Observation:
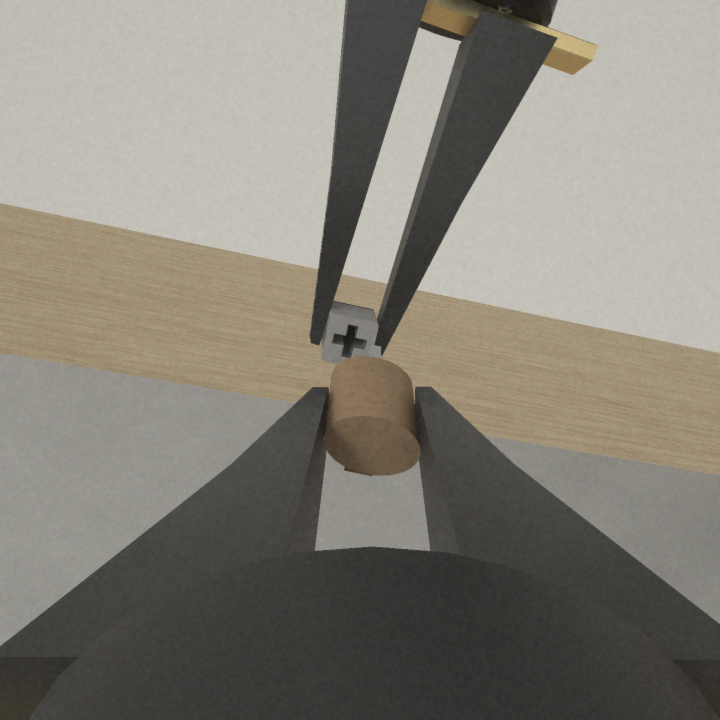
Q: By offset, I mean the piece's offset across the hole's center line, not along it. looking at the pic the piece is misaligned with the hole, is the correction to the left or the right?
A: to the left
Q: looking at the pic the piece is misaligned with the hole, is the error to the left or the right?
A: to the right
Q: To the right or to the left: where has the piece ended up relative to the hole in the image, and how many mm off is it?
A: To the right, 7 mm
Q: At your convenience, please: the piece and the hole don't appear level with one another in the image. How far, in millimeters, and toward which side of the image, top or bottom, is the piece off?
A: Toward the bottom, 2 mm
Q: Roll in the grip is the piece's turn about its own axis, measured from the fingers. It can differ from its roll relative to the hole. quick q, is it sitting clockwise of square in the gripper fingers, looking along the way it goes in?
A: yes
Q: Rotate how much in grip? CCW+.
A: +12.7°
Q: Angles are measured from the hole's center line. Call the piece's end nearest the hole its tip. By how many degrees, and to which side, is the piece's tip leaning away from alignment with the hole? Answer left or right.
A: 3.4 degrees, right
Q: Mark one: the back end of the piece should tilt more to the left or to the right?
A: right
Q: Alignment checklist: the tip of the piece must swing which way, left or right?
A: left
